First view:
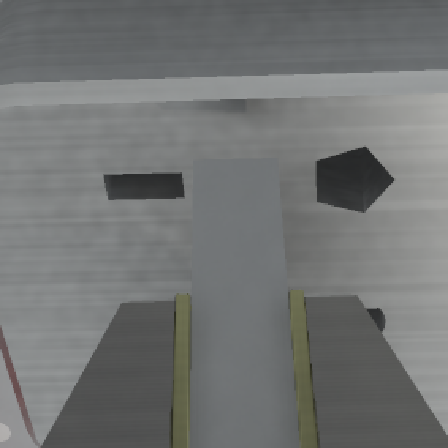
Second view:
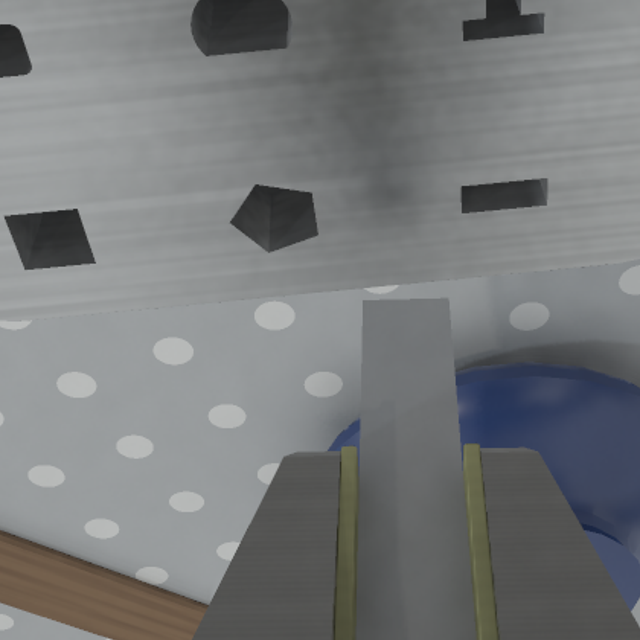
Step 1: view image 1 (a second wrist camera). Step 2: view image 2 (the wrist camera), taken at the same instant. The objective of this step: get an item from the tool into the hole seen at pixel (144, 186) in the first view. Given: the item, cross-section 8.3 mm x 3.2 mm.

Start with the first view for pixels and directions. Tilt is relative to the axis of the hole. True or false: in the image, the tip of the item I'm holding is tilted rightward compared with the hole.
False
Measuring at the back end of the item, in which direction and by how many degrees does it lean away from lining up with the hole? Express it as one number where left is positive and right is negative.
-4°
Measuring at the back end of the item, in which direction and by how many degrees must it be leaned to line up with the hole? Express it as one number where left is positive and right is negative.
+4°
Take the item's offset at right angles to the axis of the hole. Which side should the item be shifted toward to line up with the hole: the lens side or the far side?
the far side
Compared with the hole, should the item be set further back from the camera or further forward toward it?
Further back
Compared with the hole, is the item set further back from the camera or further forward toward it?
Further forward
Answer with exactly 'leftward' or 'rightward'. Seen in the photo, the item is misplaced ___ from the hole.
rightward
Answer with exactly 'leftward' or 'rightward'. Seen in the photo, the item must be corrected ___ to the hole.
leftward
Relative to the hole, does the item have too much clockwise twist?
Yes.
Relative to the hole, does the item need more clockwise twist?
No.
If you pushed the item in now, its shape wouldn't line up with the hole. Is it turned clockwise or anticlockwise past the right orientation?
It's turned clockwise past it.
